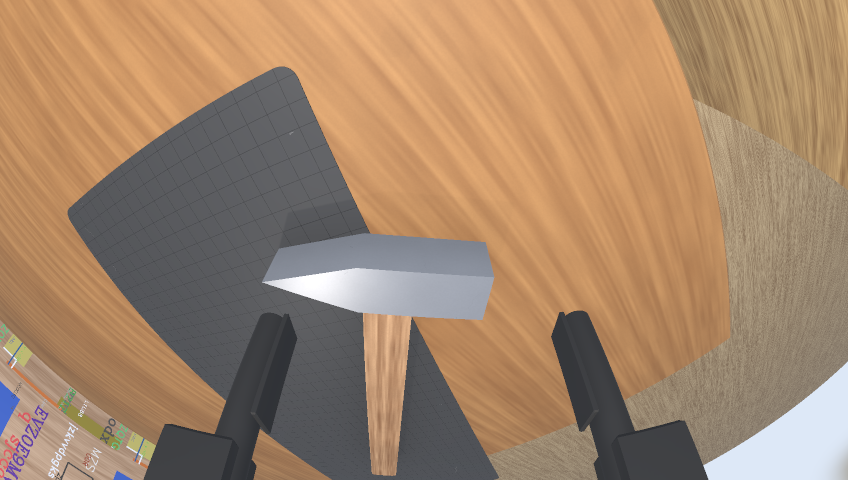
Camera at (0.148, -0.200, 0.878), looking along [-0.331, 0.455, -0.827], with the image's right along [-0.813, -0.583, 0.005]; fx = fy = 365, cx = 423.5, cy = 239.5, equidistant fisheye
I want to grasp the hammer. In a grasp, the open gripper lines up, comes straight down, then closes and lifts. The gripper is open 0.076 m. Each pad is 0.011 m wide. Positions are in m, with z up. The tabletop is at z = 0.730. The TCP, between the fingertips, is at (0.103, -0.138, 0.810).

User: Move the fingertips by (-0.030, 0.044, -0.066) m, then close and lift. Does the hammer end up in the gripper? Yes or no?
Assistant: Yes

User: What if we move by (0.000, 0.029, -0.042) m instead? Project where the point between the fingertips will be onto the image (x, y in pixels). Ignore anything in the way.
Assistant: (382, 290)

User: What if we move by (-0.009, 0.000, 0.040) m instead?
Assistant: (458, 471)

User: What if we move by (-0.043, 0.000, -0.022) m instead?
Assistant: (516, 327)

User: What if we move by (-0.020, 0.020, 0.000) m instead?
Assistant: (438, 383)

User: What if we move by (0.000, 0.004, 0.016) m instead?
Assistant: (416, 381)

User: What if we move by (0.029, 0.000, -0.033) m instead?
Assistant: (350, 215)

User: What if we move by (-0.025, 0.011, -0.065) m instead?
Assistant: (454, 257)

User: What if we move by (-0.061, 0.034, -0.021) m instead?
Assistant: (490, 385)
